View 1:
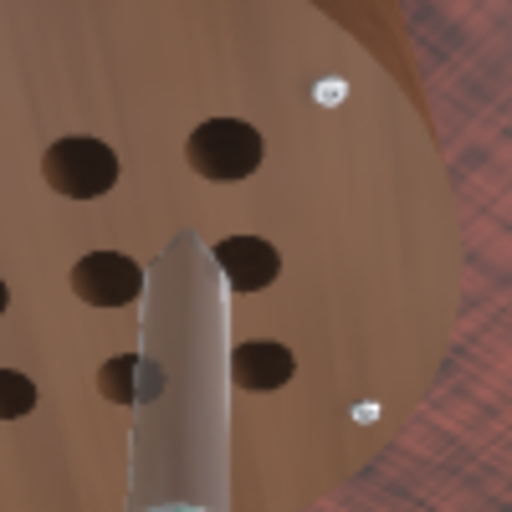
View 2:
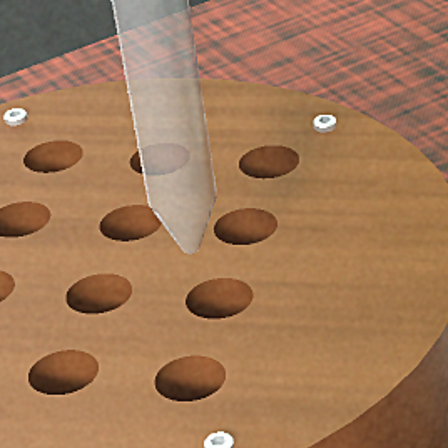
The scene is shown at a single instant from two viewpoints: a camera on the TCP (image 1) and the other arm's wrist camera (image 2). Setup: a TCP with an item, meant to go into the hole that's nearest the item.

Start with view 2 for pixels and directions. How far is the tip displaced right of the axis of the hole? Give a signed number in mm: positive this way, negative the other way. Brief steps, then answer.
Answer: Tip at (191, 248), hole at (190, 378)
Gap along the axis ≈ 21.4 mm
Pushed straight in, it lands at (209, 359)
Its miss has a component of 22.7 px right
Scale that way ≈ 6.36 px/mm
Offset = 22.7 / 6.36 = 3.6 mm
Answer: 3.6
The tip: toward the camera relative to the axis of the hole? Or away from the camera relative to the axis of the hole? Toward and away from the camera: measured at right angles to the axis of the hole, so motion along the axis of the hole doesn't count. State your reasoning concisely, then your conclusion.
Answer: View 2: tip at (191, 248), hole at (190, 378)
View 1: tip at (186, 236), hole at (224, 150)
Let g be the gap along the axis, d the offset away from view 2's camera, and s the offset to the right in view 2
s ≈ 3.6 mm
In view 2 it looks 19.2 mm out along the axis: 0.78 g + 0.63 d - 0.01 s = 19.2
In view 1 it looks -5.1 mm across the axis (right is positive): -0.9 d - 0.44 s = -5.1
Solving: g = 21.5 mm, d = 3.9 mm
Answer: Away
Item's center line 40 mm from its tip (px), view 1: (178, 481)
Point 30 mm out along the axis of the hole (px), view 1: (228, 288)
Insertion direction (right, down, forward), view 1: [0.00, -0.52, 0.85]
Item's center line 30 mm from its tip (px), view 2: (161, 69)
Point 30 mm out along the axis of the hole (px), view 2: (161, 219)
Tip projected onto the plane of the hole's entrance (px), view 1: (188, 142)
